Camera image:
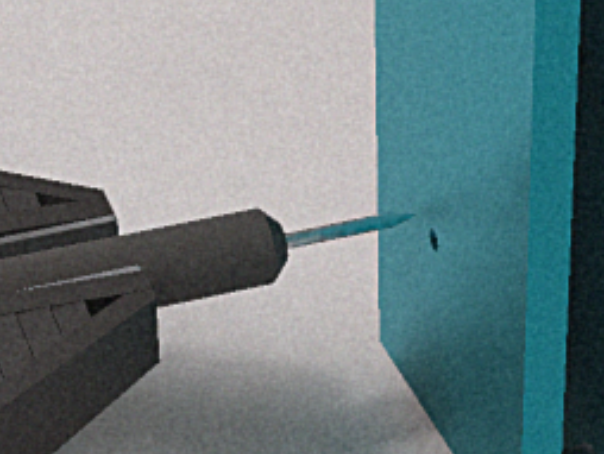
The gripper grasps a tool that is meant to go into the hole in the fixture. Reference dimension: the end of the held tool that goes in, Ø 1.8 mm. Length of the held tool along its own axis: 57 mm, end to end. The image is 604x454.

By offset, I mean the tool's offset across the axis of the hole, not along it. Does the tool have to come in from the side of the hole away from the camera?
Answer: Yes
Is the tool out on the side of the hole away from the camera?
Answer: Yes
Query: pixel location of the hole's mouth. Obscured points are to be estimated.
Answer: (433, 240)
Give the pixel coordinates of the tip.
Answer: (414, 214)
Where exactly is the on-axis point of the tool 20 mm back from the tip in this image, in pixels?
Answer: (246, 249)
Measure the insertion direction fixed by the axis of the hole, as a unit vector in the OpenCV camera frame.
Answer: [0.93, -0.21, 0.30]
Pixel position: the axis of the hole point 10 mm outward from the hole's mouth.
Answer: (350, 258)
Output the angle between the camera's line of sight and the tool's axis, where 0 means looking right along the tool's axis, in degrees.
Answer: 73
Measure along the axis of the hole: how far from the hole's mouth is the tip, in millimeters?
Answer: 0 mm
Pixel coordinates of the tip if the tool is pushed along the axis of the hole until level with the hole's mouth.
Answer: (415, 214)
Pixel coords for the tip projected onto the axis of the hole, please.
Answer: (432, 240)
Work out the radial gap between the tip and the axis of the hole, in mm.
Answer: 6
